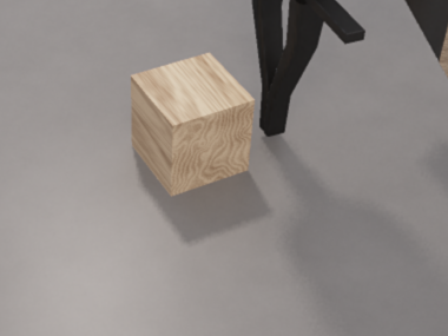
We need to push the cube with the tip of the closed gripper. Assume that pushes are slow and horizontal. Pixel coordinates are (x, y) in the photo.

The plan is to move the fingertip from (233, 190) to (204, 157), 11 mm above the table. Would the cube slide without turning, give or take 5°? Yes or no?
Yes
